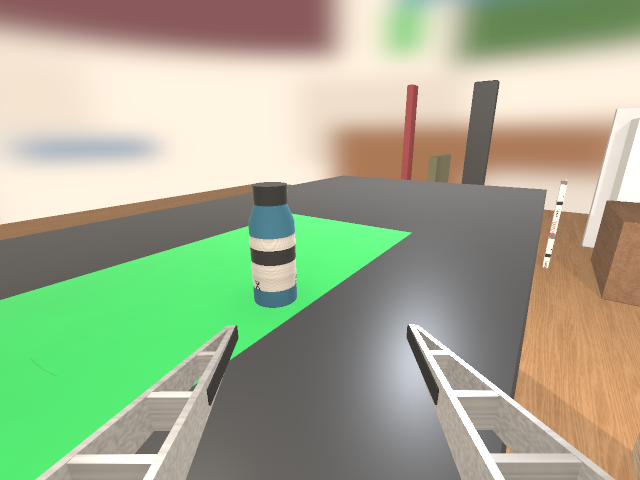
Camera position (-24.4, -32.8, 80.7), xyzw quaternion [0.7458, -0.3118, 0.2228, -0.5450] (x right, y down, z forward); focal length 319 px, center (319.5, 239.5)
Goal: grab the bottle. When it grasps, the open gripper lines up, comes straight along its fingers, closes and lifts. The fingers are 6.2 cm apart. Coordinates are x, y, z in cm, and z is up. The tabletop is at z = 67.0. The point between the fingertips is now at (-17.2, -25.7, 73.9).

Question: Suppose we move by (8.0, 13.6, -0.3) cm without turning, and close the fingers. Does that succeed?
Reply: Yes.

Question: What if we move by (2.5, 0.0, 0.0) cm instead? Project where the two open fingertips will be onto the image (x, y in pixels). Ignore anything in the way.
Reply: (290, 307) and (437, 306)

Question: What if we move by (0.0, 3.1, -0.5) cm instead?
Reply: (201, 314) and (343, 313)

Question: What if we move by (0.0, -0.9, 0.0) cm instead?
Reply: (251, 342) and (429, 341)

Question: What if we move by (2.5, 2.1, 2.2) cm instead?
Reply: (257, 246) and (397, 245)
